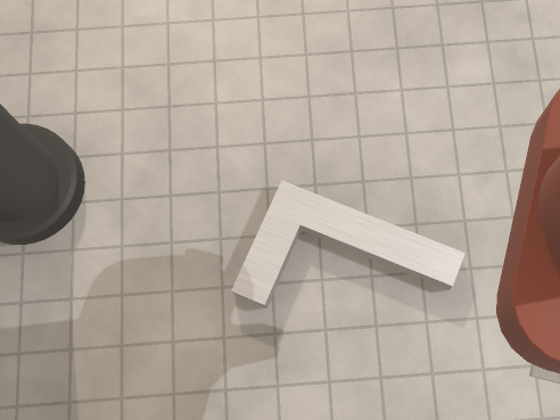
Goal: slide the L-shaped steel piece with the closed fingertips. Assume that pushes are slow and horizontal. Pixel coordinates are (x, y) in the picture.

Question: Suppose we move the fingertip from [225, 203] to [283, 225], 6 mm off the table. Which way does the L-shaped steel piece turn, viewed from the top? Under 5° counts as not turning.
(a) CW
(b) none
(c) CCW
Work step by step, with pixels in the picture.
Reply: In the picture, it goes mostly right.
The center of mass is at [335, 242].
The push's line passes through the center of mass.
Pushing right, through the center of mass, slides it with almost no turn.
Answer: b
